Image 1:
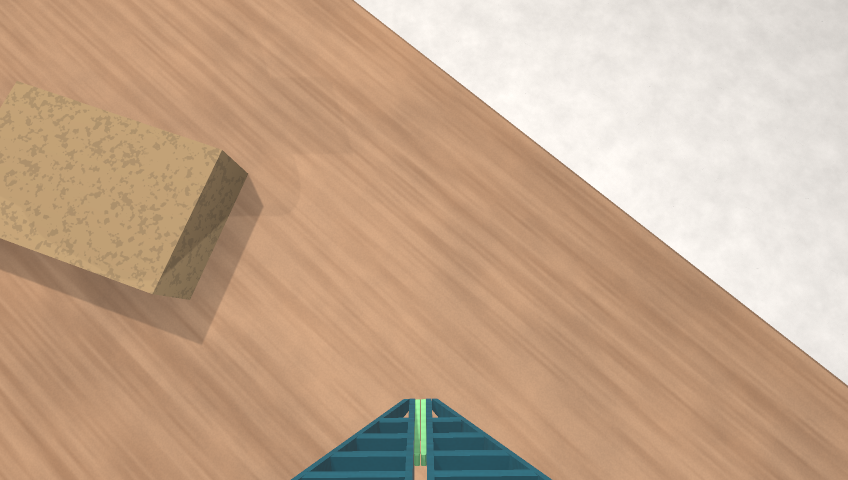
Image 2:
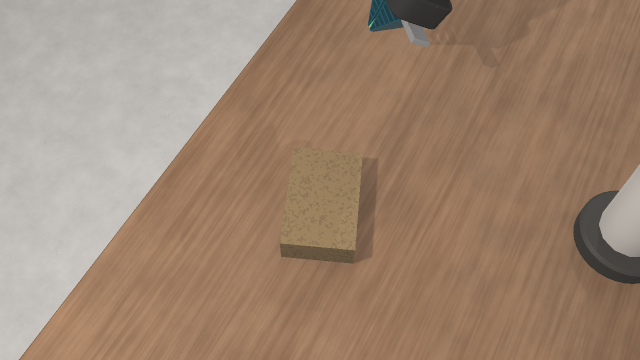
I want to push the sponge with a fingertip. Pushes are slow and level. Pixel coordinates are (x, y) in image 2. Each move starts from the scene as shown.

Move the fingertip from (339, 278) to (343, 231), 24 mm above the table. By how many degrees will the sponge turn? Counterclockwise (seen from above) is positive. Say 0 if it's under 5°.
14

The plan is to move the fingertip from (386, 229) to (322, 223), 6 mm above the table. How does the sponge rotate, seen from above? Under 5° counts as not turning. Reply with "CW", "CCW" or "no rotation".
CW

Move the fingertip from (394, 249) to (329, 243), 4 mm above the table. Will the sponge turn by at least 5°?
Yes.
